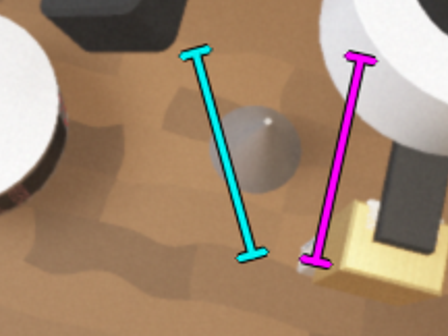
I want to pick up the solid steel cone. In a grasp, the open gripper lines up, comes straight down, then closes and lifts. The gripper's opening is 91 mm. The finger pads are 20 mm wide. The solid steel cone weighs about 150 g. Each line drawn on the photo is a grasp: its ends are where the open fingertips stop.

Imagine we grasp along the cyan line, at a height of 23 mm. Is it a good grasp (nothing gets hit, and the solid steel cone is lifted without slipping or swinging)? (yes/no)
no
